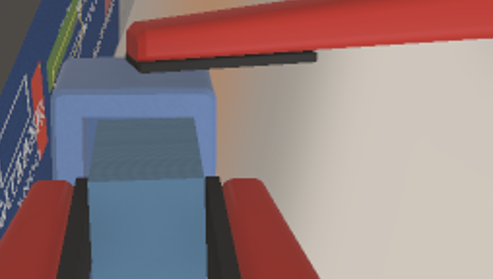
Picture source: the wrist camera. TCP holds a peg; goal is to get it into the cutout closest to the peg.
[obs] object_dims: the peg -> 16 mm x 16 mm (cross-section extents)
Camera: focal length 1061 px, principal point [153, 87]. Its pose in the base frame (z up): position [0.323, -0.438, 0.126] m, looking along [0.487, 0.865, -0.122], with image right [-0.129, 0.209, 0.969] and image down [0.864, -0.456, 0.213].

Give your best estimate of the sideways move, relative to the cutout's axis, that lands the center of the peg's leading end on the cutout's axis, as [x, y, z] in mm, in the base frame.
[7.9, -2.6, -1.8]
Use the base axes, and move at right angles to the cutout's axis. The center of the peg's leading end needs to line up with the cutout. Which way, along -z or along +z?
-z
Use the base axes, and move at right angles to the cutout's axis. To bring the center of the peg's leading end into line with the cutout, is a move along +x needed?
Yes
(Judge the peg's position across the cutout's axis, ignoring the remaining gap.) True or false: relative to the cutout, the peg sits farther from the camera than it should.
False
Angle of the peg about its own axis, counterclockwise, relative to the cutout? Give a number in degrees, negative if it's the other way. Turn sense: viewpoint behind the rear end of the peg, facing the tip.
2
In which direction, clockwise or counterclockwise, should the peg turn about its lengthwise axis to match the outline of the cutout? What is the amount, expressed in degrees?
Clockwise, 2 degrees
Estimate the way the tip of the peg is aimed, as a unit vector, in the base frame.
[0.27, 0.95, -0.18]
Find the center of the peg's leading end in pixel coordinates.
[147, 164]
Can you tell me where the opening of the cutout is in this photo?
[130, 162]
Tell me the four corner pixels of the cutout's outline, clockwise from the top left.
[81, 117], [177, 116], [177, 207], [84, 207]
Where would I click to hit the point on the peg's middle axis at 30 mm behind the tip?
[148, 230]
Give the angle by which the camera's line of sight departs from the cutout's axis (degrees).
18 degrees
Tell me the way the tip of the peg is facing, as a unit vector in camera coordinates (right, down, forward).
[-0.01, -0.24, 0.97]
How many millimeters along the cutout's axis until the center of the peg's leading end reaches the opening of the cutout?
25.4 mm
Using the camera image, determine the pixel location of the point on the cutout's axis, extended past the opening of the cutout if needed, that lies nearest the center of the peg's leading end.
[128, 208]
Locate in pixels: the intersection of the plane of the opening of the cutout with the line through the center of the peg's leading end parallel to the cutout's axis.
[147, 123]
